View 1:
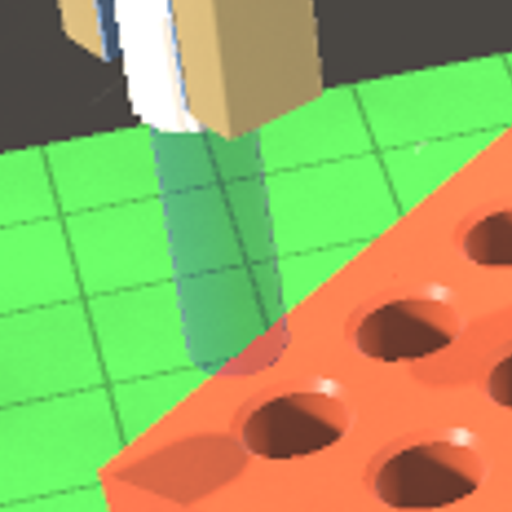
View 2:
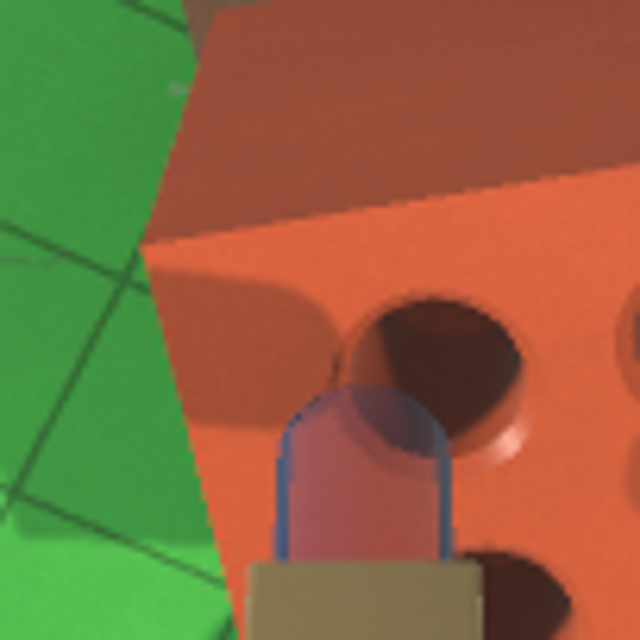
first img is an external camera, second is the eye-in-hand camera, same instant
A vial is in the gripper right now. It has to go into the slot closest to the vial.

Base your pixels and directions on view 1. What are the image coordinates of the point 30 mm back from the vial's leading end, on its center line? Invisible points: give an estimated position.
(204, 131)

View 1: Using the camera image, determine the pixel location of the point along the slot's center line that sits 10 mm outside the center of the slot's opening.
(277, 349)

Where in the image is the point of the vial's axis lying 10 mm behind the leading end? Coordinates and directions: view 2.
(363, 530)

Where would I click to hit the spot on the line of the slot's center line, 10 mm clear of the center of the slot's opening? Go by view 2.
(429, 452)

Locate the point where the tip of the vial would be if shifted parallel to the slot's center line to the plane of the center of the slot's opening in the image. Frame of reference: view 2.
(375, 374)

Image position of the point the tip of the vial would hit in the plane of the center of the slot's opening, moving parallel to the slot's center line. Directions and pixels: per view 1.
(260, 433)

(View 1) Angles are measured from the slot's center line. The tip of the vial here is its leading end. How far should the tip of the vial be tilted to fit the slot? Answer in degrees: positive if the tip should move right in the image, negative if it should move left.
+4°

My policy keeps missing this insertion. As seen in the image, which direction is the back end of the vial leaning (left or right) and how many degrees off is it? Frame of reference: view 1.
Right, 4 degrees

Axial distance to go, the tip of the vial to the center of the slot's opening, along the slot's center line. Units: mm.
12.1 mm

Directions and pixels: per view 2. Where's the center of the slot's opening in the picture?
(436, 387)

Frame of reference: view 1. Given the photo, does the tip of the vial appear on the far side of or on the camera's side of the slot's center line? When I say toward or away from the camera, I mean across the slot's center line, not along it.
camera's side

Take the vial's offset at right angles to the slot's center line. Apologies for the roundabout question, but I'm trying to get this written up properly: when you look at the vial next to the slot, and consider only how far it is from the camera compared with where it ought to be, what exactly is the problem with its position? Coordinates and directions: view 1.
It's too close to the camera

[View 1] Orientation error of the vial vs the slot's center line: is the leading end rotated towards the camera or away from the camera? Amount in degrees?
0°

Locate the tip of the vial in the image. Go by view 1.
(239, 350)

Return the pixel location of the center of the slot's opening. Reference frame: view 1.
(294, 417)

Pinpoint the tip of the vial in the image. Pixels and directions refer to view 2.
(363, 454)
